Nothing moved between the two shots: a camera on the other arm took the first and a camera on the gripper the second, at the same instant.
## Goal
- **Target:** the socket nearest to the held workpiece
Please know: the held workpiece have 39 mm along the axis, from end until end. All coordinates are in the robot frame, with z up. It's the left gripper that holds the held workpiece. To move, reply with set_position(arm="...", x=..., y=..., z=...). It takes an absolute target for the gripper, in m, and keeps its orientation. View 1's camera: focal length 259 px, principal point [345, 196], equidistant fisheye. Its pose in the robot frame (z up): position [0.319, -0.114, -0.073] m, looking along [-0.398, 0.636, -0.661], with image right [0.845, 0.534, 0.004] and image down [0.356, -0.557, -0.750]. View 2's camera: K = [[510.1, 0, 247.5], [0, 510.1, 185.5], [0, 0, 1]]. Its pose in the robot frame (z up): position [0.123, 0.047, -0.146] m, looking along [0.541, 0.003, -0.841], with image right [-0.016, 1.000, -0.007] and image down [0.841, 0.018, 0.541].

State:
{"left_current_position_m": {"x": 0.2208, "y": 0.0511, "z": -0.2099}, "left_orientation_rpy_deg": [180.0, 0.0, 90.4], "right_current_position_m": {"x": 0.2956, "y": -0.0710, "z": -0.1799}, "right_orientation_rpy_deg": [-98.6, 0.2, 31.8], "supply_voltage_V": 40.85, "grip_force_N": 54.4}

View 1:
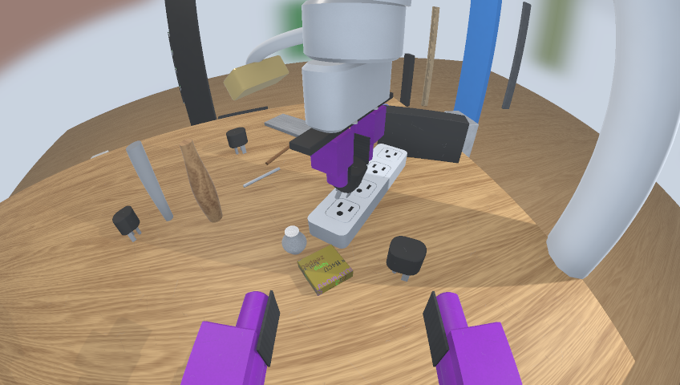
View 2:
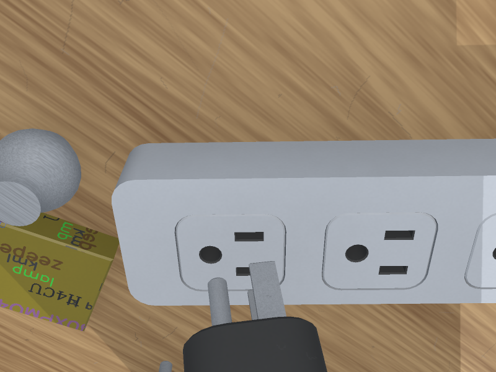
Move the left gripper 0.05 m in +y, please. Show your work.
Now at {"x": 0.2208, "y": 0.0511, "z": -0.2099}
Move by {"x": 0.0000, "y": 0.0500, "z": 0.0000}
x: 0.2208 + 0.0000 = 0.2208
y: 0.0511 + 0.0500 = 0.1011
z: -0.2099 + 0.0000 = -0.2099
Final answer: set_position(arm="left", x=0.2208, y=0.1011, z=-0.2099)
